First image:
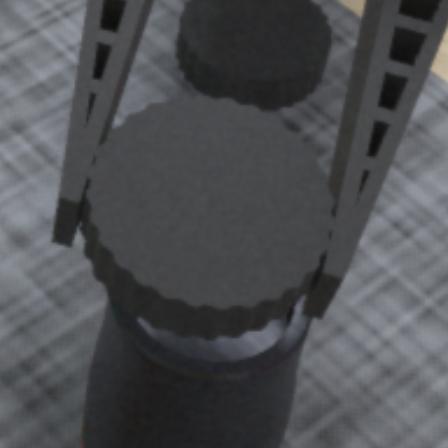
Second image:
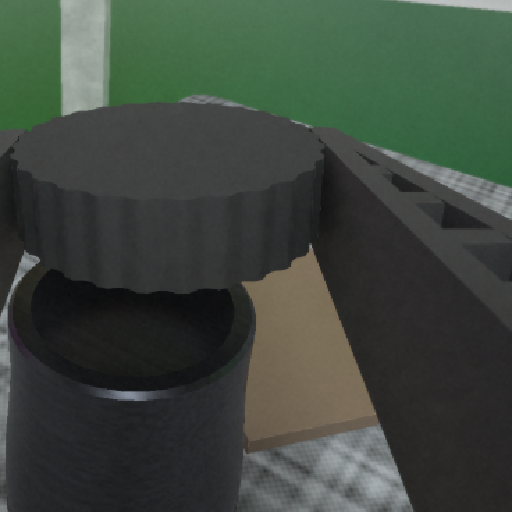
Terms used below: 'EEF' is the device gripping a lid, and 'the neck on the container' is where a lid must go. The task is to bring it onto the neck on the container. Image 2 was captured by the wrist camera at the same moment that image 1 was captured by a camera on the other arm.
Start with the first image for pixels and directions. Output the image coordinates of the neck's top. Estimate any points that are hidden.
(211, 290)
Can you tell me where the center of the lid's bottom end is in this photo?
(199, 232)
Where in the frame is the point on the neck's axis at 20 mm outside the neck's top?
(225, 230)
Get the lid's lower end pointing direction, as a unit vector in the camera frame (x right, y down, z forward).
[-0.10, 0.48, 0.87]
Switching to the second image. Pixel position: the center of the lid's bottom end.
(168, 216)
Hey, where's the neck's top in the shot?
(133, 301)
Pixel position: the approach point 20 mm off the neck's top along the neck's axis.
(139, 203)
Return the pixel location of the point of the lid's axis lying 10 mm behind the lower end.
(167, 158)
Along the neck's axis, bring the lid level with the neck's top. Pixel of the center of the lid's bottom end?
(160, 302)
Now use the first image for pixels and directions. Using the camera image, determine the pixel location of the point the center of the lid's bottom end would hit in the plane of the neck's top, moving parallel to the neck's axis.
(189, 285)
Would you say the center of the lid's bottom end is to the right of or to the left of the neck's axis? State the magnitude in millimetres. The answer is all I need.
left, 4.8 mm
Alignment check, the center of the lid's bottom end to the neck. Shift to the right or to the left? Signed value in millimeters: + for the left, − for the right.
-4.8
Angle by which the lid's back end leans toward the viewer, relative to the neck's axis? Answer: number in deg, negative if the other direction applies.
7.5
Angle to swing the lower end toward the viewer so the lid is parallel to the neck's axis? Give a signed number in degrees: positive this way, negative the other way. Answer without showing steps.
7.5
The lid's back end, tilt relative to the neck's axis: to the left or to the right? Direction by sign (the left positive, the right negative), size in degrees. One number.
-4.1
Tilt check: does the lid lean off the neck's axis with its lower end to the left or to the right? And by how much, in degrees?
left, 4.1°
